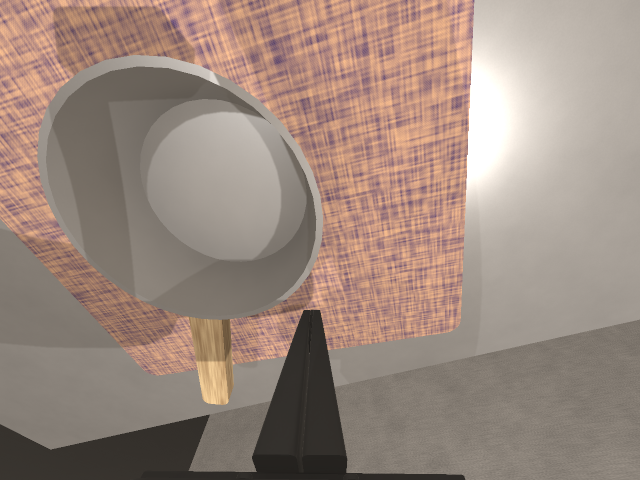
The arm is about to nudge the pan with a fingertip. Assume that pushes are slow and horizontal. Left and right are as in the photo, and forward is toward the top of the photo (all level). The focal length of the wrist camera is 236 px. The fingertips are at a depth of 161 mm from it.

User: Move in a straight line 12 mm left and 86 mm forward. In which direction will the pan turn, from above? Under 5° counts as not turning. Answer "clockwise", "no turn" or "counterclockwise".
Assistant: counterclockwise

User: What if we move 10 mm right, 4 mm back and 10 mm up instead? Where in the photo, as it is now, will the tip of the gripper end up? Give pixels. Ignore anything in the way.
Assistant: (327, 330)

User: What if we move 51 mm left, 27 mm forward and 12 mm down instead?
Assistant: (237, 270)

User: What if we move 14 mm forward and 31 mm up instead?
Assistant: (309, 339)

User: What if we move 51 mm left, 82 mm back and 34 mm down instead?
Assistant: (262, 349)
